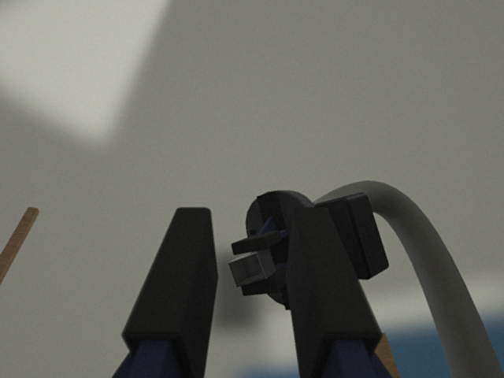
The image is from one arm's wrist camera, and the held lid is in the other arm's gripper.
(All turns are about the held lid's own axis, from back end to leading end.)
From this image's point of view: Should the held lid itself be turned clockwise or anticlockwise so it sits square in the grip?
clockwise
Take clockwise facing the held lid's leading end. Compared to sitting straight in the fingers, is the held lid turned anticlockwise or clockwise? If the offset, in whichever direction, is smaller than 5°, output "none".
anticlockwise
